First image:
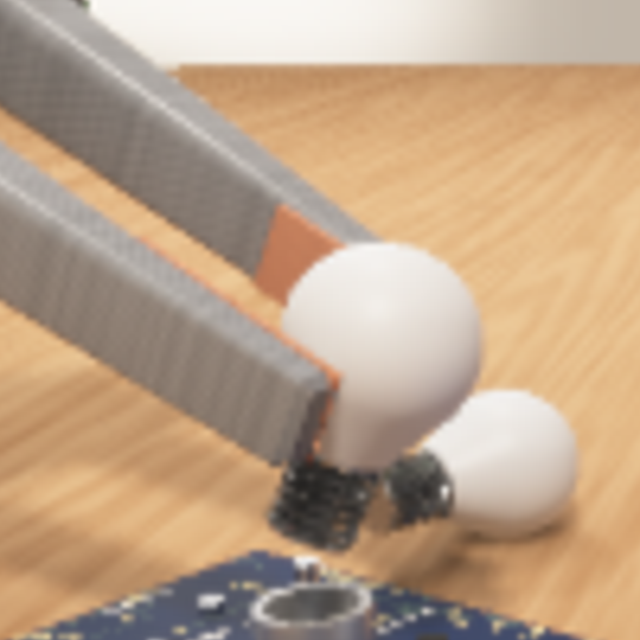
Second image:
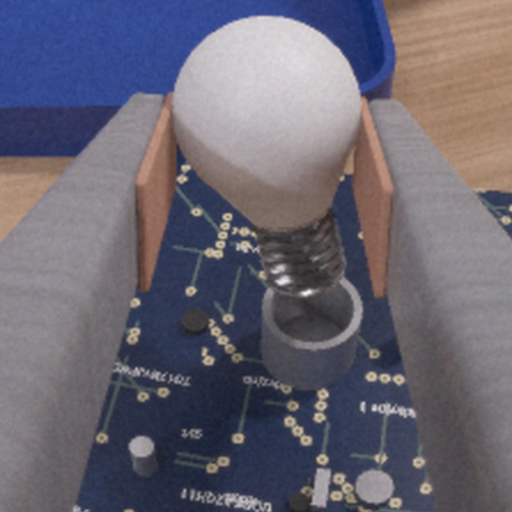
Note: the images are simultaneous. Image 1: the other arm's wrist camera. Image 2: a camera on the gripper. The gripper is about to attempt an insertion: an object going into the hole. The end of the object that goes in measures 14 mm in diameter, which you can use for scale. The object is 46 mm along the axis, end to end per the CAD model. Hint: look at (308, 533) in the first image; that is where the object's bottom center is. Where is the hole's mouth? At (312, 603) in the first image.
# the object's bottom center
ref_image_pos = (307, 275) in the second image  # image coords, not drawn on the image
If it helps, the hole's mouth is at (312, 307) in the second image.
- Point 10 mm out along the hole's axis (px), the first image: (306, 541)
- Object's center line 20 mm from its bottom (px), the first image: (355, 413)
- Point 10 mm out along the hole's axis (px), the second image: (315, 275)
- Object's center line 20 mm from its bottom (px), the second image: (282, 173)
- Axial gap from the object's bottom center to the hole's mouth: 10.8 mm
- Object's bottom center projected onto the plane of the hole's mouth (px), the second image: (304, 310)
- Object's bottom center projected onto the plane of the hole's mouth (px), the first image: (315, 600)
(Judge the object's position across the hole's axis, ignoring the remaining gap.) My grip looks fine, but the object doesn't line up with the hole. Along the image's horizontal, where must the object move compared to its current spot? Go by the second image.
To the right of it.
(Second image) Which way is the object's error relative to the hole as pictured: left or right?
Left
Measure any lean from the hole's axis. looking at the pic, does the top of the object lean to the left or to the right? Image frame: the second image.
left
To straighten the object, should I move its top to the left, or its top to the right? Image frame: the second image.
Top to the right
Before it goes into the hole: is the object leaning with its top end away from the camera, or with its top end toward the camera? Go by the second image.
away
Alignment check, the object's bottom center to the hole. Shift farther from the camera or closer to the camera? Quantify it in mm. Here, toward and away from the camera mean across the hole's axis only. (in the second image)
0.7 mm farther
